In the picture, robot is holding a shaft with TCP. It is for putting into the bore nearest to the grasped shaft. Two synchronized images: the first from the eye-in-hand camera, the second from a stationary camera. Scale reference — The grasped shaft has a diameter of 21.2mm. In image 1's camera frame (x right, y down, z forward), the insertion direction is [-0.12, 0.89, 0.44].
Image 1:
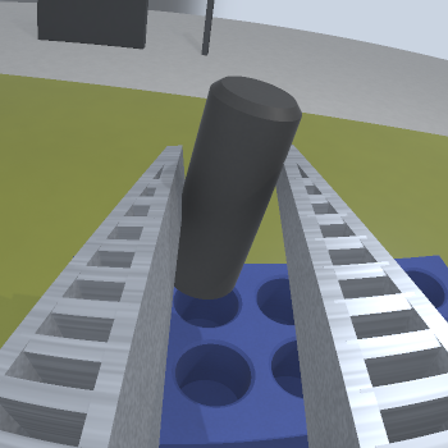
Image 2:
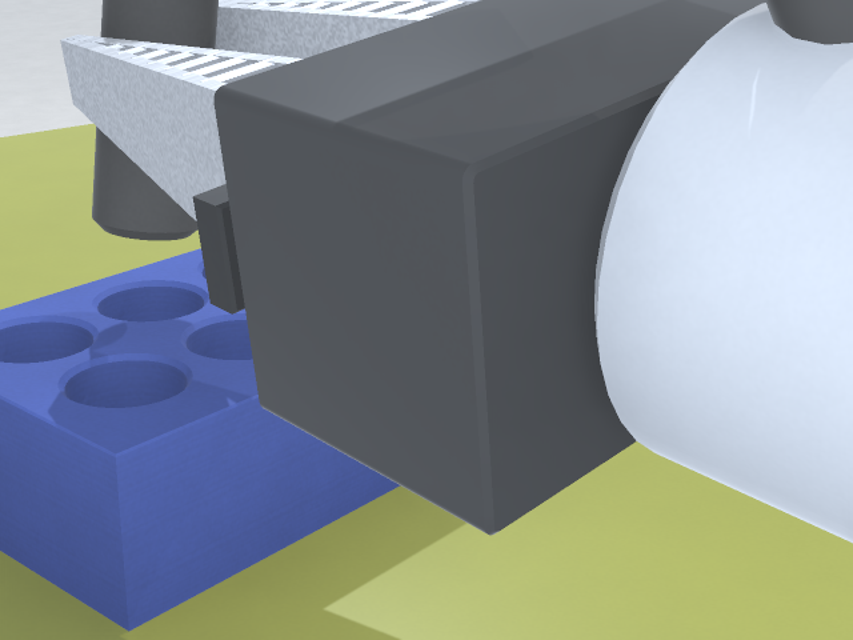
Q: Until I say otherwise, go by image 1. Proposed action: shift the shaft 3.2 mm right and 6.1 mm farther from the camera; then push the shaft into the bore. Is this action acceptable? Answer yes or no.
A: No. Swing the shaft's tail end 8° left, pivoting on its tip. Then make that move, and guide it straight in.
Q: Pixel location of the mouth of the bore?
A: (206, 300)
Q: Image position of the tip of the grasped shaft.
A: (198, 276)
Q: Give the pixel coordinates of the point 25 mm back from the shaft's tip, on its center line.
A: (221, 208)
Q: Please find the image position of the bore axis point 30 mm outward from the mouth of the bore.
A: (216, 230)
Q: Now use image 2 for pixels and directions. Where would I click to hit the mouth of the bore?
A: (150, 300)
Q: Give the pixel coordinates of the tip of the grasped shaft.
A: (147, 230)
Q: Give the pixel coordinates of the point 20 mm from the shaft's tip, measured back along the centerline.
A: (153, 128)
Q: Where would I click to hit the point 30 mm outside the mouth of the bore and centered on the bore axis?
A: (142, 157)
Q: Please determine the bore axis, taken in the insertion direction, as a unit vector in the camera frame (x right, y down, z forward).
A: [-0.02, 0.93, 0.37]
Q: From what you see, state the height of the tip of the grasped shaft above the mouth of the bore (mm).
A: 17.2
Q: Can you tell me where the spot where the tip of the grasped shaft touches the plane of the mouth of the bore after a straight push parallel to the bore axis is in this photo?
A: (152, 312)
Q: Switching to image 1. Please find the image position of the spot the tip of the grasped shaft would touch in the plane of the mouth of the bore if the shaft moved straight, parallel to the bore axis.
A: (194, 312)
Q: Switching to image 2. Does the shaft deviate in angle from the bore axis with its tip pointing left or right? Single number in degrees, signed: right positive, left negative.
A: -7
